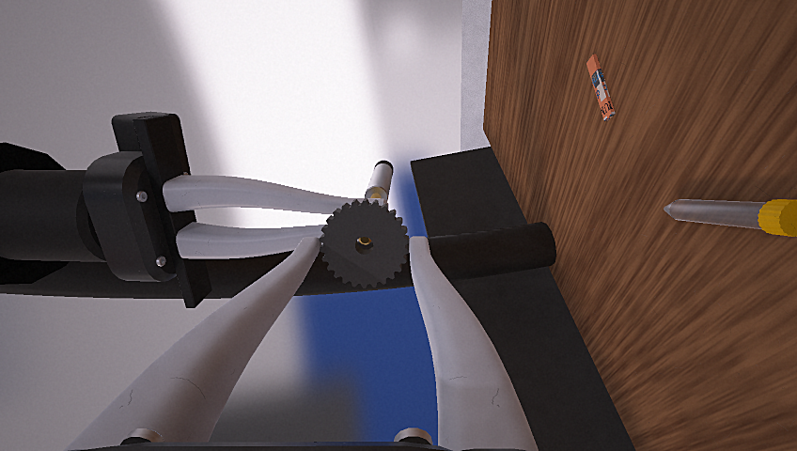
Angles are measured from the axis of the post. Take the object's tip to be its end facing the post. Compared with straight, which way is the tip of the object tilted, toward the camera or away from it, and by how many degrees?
Away from the camera, 10.6°
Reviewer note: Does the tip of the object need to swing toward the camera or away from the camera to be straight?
The tip needs to swing 10.6° toward the camera.
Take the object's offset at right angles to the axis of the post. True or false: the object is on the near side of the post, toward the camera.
True
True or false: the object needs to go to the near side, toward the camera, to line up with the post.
False
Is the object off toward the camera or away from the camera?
toward the camera
